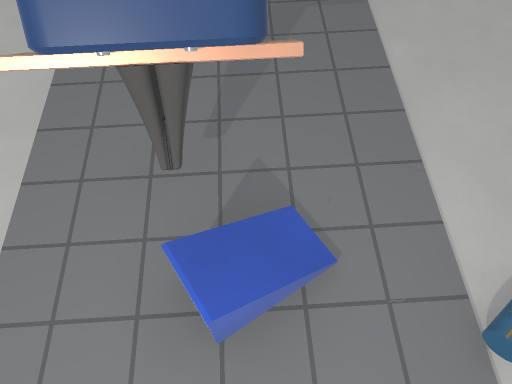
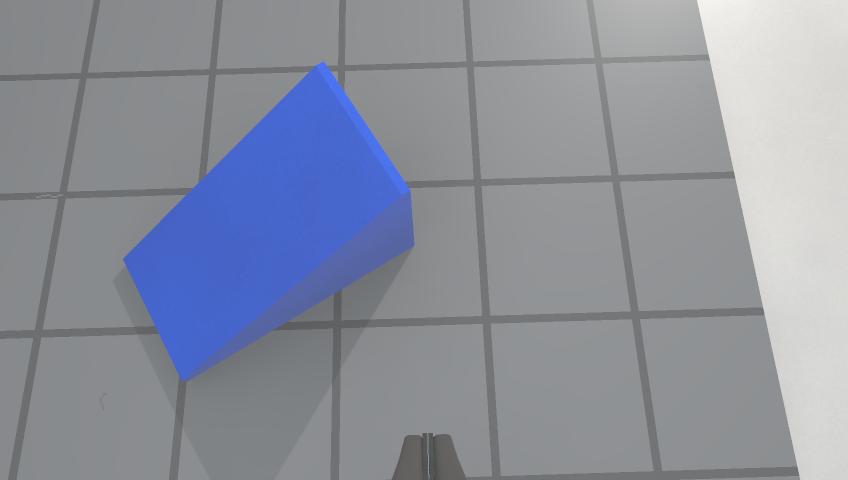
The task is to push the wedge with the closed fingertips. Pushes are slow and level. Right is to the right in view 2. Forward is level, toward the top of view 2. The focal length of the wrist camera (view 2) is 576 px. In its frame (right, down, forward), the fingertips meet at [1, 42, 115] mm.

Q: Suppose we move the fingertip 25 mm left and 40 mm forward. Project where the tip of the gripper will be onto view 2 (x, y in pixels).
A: [314, 254]

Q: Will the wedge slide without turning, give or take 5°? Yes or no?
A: Yes
